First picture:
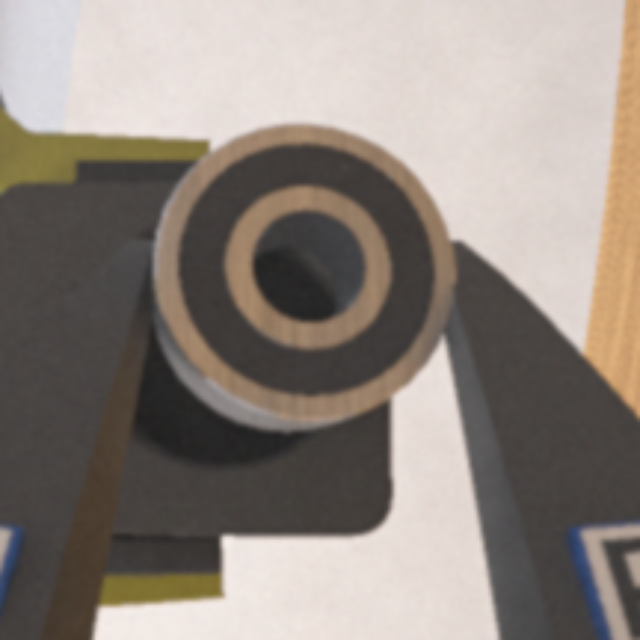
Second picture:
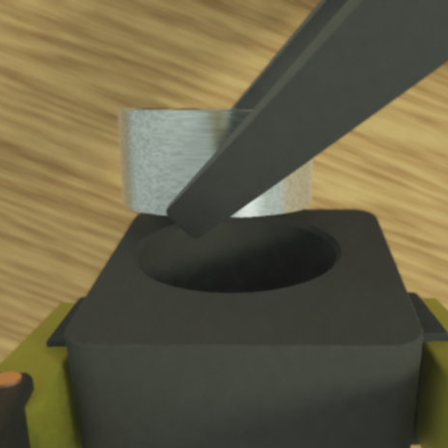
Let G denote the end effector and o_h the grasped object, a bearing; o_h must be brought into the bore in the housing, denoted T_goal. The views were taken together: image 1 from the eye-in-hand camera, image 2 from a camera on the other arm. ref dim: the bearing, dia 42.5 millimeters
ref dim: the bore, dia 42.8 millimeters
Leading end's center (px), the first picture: [286, 296]
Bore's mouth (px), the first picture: [221, 334]
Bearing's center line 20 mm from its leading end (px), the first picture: [309, 266]
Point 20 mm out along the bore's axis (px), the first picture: [210, 309]
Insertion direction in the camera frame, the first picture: [0.00, 0.33, 0.94]
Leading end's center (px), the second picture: [217, 201]
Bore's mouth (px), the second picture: [237, 248]
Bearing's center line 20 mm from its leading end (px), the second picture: [216, 110]
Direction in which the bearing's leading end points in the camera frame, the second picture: [-0.01, 0.96, 0.28]
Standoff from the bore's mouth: 7.1 mm
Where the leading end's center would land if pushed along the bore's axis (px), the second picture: [219, 231]
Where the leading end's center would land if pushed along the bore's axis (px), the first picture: [287, 305]

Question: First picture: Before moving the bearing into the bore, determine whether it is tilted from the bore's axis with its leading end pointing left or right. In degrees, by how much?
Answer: Left, 9.3 degrees

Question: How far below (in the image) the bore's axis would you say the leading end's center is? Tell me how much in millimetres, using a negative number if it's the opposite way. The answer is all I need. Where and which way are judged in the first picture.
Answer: -4.9

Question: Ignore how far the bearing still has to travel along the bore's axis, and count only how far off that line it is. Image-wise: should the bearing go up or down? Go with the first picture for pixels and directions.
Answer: Down

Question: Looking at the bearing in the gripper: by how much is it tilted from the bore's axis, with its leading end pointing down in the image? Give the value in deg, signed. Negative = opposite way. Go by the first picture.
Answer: -0.7

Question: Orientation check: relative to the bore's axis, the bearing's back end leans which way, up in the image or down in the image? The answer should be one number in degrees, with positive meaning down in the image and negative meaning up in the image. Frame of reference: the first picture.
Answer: 0.7

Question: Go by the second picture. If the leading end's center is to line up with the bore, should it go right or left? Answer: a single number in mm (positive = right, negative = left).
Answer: 4.0

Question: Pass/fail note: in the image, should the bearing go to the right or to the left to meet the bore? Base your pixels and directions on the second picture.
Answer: To the right
